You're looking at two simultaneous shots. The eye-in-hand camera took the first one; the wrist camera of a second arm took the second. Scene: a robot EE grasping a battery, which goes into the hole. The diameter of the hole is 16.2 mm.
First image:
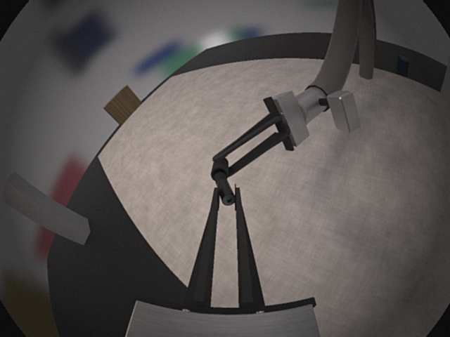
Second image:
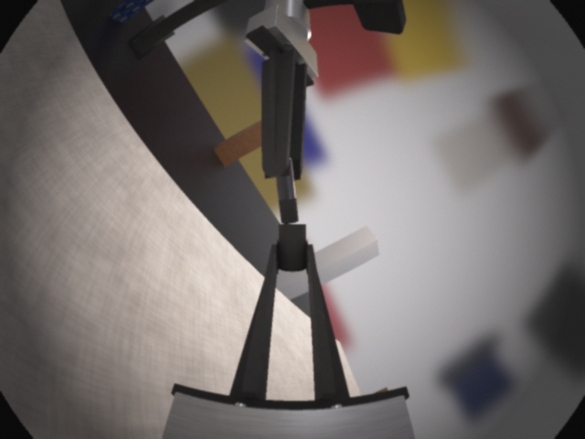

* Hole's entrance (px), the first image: (219, 174)
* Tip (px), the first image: (219, 177)
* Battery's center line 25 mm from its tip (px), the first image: (223, 187)
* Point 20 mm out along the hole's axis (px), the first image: (218, 183)
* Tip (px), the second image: (290, 222)
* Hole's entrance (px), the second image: (292, 224)
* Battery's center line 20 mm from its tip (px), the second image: (287, 197)
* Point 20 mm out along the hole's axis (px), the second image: (292, 199)
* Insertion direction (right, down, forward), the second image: [0.00, 1.00, 0.00]
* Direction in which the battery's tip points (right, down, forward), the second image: [0.11, 0.97, 0.21]
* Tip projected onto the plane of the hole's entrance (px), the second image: (290, 224)
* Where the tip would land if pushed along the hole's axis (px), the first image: (219, 176)
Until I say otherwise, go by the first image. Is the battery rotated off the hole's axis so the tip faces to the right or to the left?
Left
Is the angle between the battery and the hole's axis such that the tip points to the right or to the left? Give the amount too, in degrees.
13° left
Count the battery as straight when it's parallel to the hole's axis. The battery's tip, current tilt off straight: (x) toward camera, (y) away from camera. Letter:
y
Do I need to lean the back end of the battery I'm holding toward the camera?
No.
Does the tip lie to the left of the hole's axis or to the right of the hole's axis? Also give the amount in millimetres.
0.4 mm right
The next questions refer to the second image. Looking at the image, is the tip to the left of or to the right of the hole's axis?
Left
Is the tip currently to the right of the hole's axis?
No
